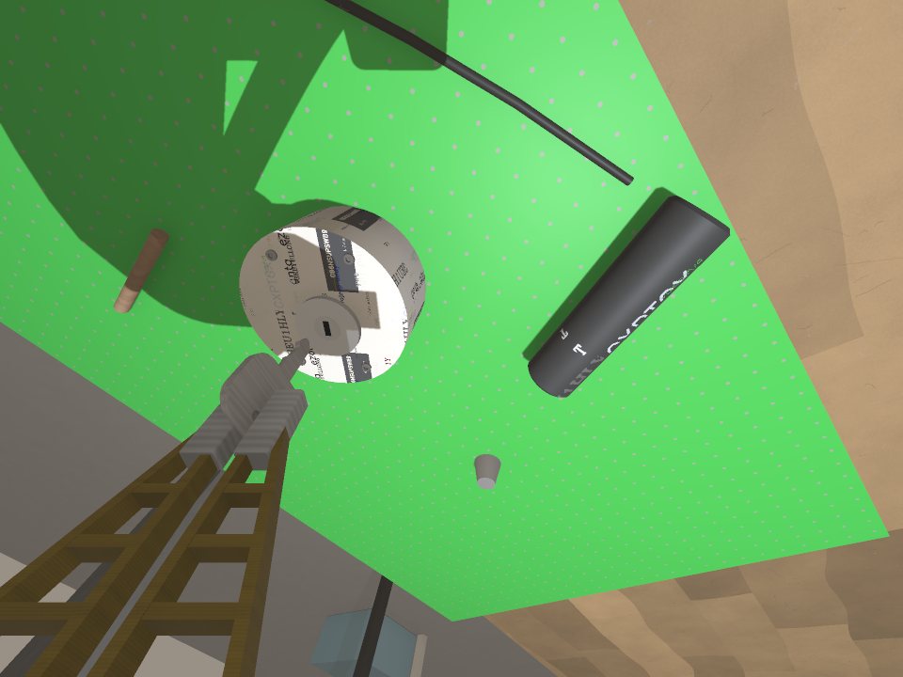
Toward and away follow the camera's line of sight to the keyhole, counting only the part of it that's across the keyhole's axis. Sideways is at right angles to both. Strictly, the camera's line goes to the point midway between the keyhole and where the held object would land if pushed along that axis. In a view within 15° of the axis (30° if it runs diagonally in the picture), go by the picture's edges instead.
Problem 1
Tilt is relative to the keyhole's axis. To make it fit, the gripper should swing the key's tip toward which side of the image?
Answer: Right
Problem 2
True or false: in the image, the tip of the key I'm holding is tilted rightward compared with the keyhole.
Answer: False
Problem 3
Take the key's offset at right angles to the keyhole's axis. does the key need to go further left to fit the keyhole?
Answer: no
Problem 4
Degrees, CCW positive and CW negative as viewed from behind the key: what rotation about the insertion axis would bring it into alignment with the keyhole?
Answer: -17°
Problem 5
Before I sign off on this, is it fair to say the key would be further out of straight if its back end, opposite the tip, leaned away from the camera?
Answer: No
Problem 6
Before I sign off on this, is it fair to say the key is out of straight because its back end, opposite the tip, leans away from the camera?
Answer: No
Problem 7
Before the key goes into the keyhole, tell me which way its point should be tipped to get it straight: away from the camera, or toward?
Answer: Toward
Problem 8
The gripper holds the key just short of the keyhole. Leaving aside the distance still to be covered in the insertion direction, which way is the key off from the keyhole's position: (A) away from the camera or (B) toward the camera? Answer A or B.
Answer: B
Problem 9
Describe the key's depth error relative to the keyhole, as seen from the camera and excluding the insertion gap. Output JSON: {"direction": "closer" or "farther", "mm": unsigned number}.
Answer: {"direction": "closer", "mm": 2}
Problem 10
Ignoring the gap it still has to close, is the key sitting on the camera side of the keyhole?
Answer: Yes
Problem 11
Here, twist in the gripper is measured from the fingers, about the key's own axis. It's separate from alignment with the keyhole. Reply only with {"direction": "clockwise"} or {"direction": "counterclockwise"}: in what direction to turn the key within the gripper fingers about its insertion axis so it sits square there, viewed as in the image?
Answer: {"direction": "clockwise"}
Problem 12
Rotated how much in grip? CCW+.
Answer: +17°
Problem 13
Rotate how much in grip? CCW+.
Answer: -17°
